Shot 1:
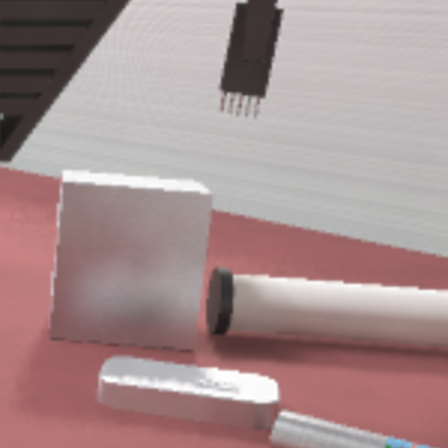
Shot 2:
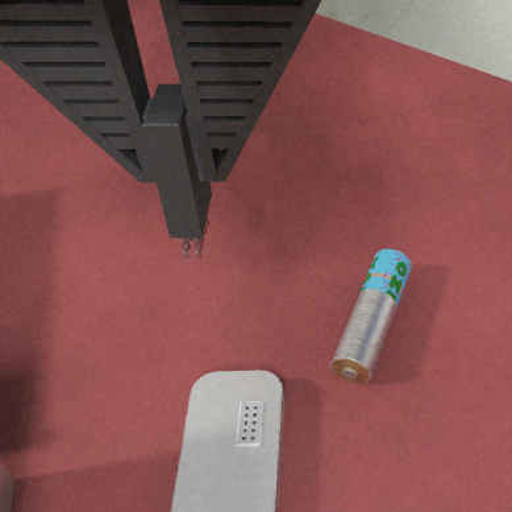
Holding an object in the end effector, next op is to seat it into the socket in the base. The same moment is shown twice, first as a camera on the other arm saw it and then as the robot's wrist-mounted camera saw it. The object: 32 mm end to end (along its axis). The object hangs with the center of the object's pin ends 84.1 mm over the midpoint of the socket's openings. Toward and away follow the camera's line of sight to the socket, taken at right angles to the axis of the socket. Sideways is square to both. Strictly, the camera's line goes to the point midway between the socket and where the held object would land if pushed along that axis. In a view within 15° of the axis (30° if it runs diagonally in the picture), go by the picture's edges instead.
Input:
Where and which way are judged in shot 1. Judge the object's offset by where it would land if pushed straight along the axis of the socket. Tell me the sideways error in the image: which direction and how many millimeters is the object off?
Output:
Left, 3.9 mm
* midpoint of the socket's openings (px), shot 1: (217, 383)
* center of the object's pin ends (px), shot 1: (237, 115)
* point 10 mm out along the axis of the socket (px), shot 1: (221, 353)
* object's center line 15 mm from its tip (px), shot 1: (248, 65)
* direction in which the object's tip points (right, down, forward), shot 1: [-0.16, 0.96, 0.23]
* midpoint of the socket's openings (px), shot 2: (249, 422)
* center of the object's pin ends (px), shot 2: (197, 239)
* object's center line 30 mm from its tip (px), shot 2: (170, 113)
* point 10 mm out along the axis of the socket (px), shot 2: (245, 405)
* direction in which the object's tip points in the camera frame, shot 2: [-0.05, 0.73, 0.68]
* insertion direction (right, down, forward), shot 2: [-0.04, 0.67, 0.74]
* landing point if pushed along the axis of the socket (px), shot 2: (249, 434)
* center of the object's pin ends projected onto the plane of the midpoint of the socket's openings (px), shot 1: (204, 382)
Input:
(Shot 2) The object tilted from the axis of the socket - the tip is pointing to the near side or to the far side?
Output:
near side
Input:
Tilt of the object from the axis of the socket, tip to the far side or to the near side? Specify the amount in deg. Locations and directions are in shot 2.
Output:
near side, 4°
